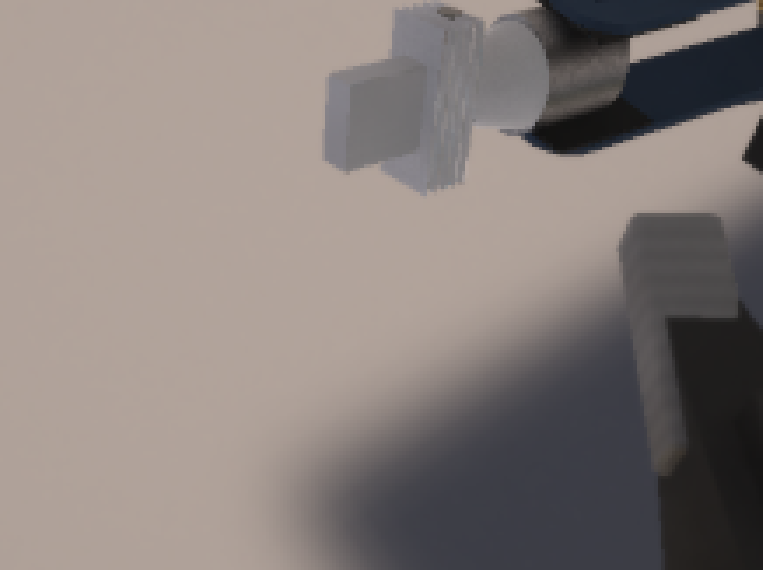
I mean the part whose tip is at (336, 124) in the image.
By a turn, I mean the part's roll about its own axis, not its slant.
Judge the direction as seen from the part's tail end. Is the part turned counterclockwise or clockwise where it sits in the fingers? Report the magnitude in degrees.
Clockwise, 12°
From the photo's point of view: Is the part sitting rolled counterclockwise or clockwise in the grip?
Counterclockwise
